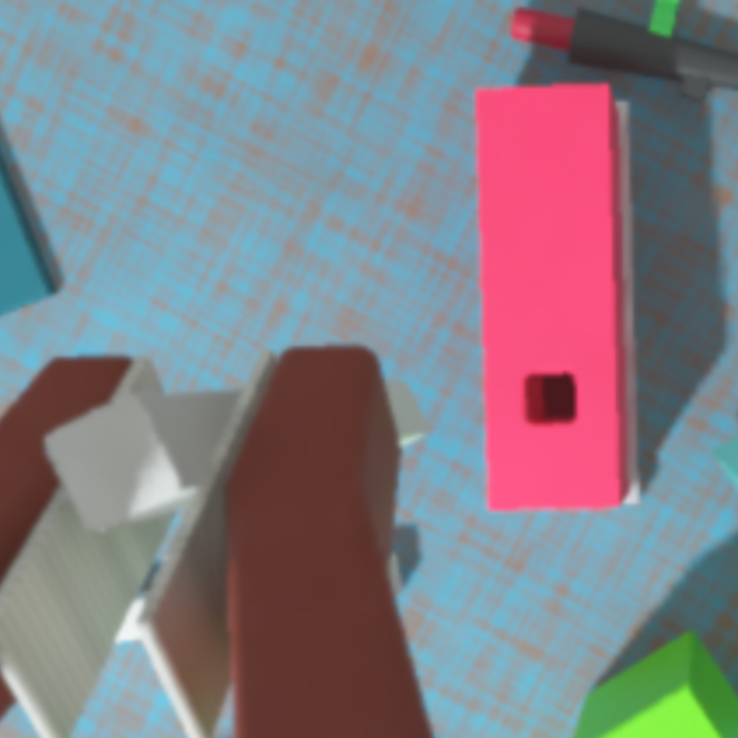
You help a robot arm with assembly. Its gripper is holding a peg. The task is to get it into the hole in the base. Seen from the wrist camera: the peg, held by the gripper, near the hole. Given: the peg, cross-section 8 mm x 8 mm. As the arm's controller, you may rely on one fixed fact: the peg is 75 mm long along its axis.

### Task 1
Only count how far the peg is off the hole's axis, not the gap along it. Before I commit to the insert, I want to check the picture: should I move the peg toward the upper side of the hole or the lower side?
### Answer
Move it toward the upper side in the picture.
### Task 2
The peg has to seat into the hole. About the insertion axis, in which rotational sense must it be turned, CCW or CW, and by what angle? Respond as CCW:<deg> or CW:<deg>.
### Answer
CW:25
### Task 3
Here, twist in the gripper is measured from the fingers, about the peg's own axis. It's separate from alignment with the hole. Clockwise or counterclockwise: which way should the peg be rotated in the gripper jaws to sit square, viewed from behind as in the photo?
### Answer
Clockwise
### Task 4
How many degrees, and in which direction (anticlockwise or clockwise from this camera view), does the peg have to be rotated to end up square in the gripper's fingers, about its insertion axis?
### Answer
24°, clockwise
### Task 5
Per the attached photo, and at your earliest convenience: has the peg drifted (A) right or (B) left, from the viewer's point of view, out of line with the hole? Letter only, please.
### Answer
B
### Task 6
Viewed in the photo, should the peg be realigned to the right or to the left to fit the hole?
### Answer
Right
